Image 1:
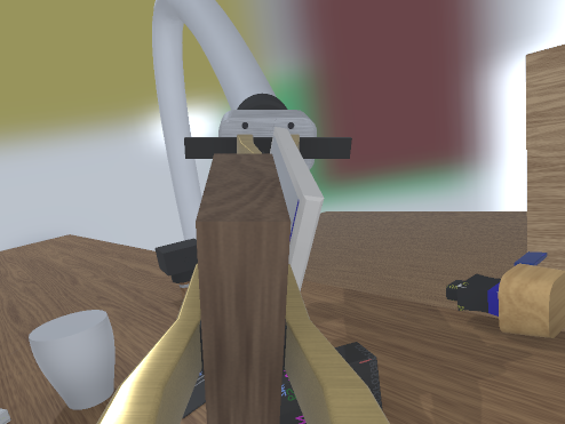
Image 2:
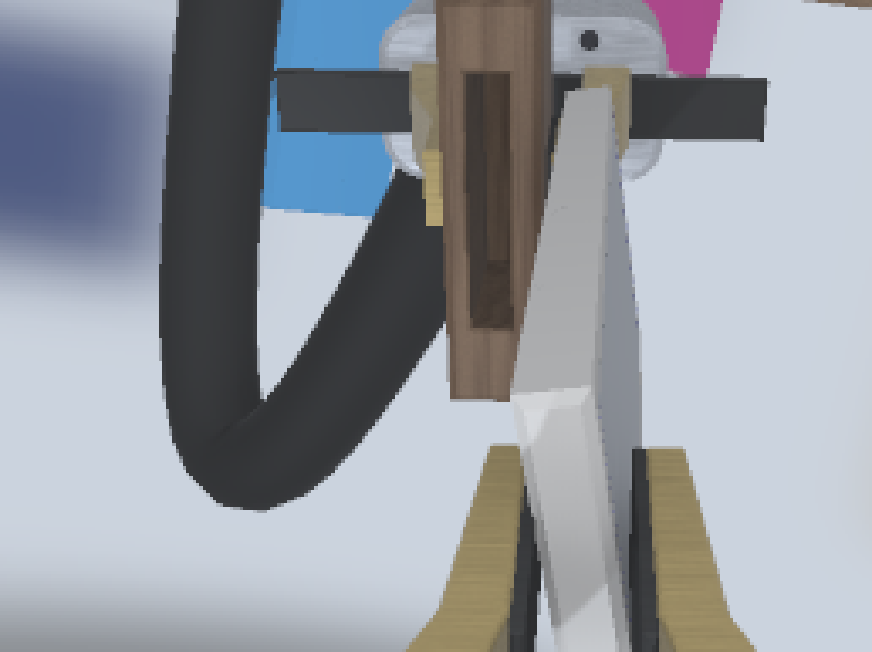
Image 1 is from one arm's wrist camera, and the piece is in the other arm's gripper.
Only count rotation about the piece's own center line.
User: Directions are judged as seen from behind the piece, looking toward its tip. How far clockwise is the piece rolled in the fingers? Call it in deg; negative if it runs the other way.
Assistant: -8
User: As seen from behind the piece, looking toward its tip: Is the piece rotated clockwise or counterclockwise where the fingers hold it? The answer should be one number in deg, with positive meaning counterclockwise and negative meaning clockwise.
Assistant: 8
